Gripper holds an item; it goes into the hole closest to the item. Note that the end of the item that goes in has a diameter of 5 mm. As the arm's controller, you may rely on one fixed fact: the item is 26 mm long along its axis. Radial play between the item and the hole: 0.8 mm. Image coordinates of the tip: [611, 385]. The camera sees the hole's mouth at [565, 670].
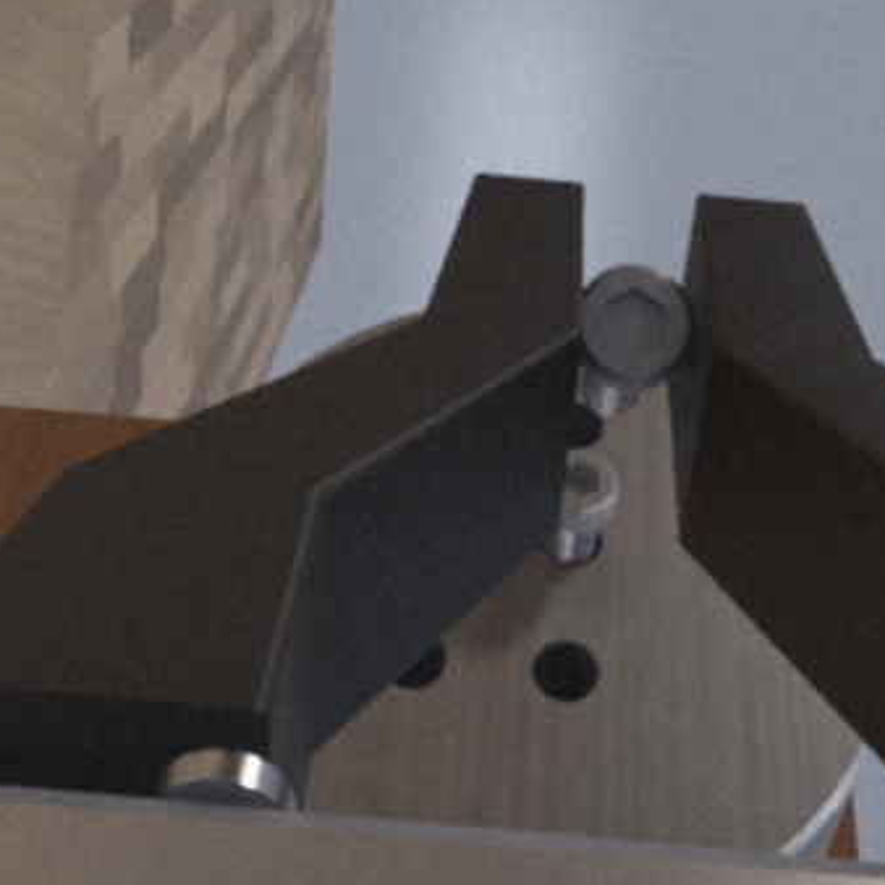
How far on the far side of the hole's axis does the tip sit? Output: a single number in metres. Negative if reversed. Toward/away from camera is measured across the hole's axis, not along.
0.000
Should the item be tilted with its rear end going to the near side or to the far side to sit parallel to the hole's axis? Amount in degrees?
30.7° to the far side
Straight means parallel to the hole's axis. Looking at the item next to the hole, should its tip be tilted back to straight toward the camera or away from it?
Its tip should be tilted back toward the camera.
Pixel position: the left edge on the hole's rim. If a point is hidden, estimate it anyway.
[532, 664]
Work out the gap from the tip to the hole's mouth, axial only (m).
0.043
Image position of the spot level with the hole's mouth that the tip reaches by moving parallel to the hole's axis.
[565, 671]
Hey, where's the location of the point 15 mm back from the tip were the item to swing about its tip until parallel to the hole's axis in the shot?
[632, 253]
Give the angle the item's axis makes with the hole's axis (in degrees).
30.7
